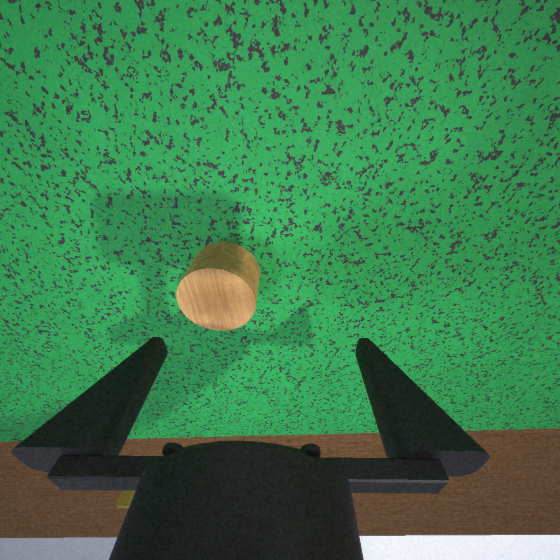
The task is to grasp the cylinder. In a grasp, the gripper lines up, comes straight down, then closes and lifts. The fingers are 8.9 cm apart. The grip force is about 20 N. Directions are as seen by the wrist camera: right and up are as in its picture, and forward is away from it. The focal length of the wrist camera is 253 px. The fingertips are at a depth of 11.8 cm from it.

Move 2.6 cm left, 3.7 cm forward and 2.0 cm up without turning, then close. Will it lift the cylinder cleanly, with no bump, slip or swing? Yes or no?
Yes

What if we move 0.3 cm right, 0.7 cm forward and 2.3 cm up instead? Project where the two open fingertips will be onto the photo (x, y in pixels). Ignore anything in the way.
[177, 295] and [357, 296]

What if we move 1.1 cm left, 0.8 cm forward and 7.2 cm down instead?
[151, 486] and [329, 487]

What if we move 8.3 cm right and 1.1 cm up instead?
[343, 320] and [535, 321]

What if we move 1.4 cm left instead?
[135, 345] and [325, 346]

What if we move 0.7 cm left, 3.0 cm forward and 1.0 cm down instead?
[176, 349] and [328, 350]

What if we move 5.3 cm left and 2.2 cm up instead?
[51, 297] and [241, 297]
